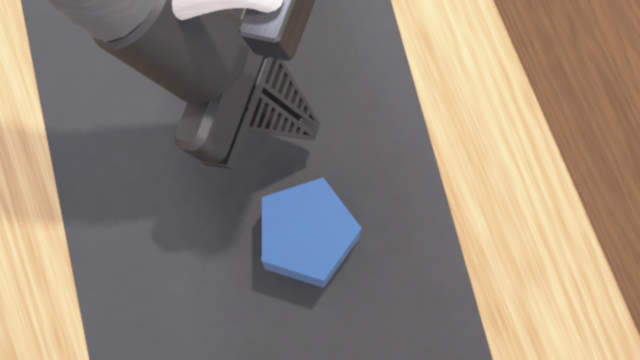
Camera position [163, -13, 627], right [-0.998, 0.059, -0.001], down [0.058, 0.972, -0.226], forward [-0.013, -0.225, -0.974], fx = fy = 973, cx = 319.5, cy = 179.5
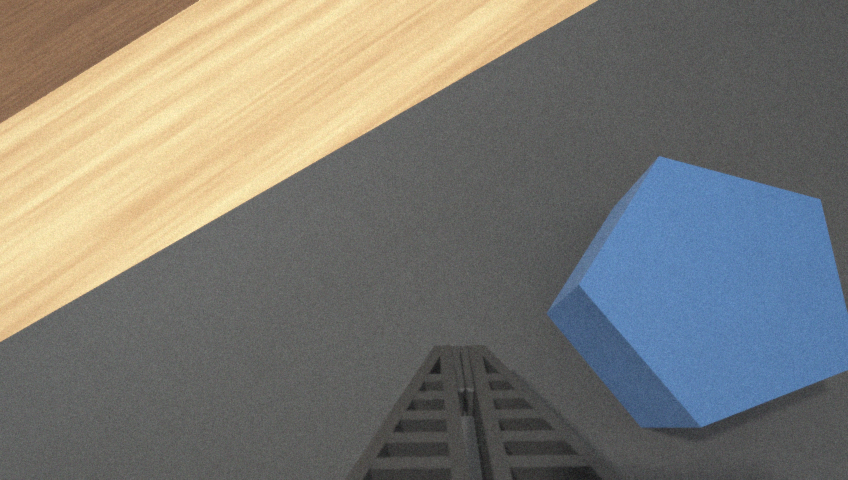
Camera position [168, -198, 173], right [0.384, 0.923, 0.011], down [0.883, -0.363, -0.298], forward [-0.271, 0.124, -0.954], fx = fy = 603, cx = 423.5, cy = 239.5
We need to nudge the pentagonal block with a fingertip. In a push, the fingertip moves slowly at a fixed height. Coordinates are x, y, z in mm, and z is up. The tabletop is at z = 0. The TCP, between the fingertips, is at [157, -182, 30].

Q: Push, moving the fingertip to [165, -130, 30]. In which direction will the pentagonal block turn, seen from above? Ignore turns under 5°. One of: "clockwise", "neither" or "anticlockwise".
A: neither

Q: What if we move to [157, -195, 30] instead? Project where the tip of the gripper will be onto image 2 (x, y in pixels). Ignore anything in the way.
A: [409, 378]

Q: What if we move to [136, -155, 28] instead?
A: [523, 237]
